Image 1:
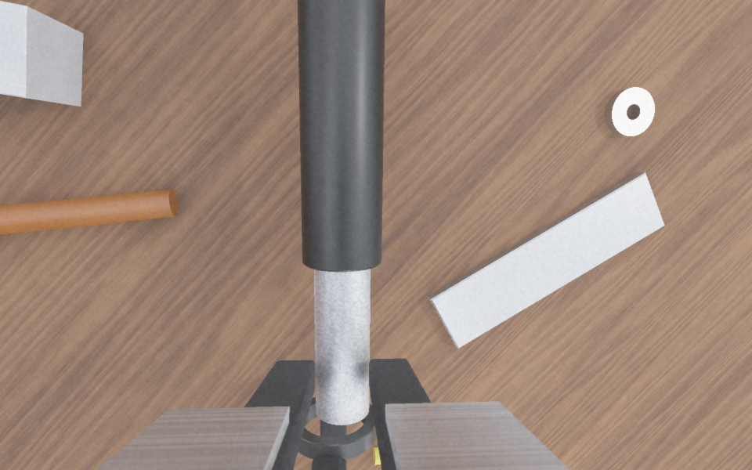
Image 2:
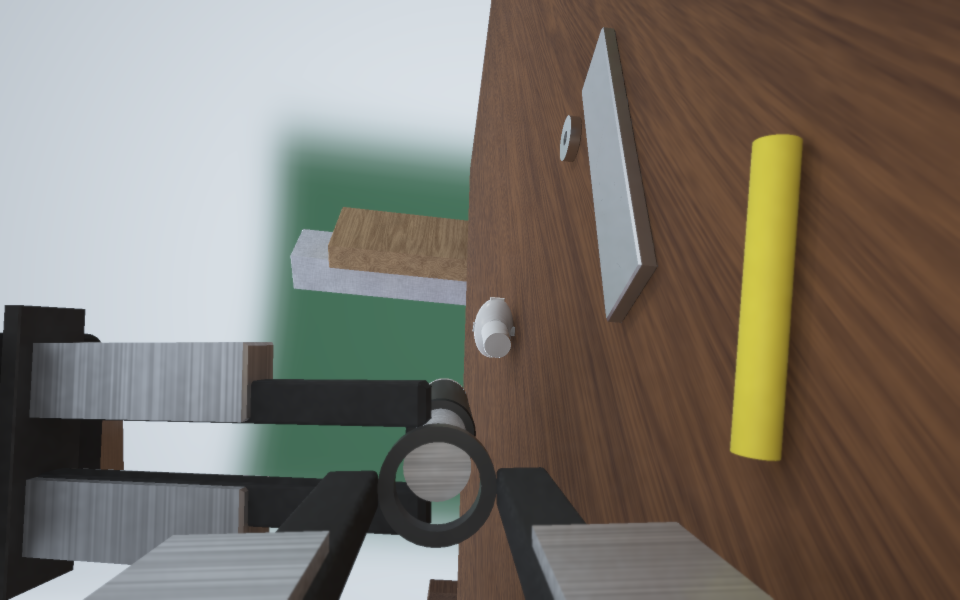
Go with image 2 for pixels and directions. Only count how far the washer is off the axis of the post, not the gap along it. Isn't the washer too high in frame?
No
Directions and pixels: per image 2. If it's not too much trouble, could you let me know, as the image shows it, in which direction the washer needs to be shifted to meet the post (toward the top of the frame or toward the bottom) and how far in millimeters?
Toward the top of the frame, 2.7 mm
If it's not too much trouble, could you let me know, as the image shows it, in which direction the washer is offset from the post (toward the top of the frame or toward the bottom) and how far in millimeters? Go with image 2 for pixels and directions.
Toward the bottom of the frame, 2.7 mm
